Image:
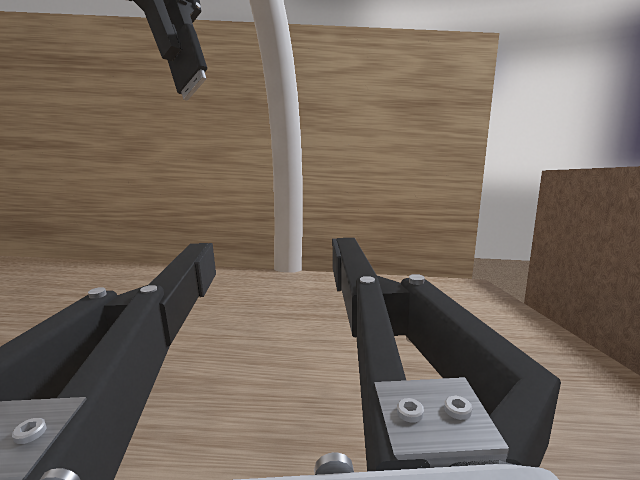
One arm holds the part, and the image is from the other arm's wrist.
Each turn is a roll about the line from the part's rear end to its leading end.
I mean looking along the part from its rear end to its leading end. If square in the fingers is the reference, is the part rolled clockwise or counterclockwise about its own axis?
Clockwise

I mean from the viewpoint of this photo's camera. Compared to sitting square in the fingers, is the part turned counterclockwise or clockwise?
Counterclockwise
